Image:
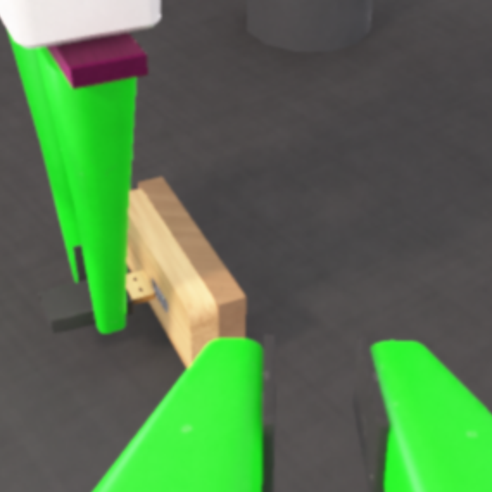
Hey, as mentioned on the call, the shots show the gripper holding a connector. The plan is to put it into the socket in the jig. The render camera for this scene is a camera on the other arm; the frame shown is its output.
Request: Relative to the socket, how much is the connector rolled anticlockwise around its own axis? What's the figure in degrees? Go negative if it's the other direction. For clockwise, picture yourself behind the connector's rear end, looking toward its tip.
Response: -1

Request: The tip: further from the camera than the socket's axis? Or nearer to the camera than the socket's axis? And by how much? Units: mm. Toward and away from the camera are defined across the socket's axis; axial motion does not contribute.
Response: Can't tell exactly from this view: probably between 6.0 mm nearer and 6.0 mm further. A closer look or another angle would help.
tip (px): (149, 286)
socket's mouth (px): (160, 296)
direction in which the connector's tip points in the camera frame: [0.91, -0.28, 0.31]
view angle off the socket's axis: 77°

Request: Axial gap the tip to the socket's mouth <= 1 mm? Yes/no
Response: no
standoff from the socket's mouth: 3.2 mm
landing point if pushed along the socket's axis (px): (157, 284)
